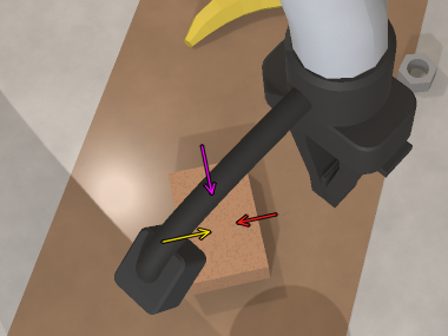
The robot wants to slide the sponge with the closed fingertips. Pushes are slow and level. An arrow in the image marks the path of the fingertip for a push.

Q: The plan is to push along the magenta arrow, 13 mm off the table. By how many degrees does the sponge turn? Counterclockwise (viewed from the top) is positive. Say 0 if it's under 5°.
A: 0
